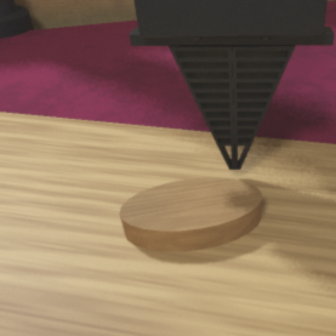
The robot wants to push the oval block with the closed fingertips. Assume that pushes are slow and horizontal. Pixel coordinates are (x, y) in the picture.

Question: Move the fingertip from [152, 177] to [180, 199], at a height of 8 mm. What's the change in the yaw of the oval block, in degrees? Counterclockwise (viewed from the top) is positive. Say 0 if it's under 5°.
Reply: 0
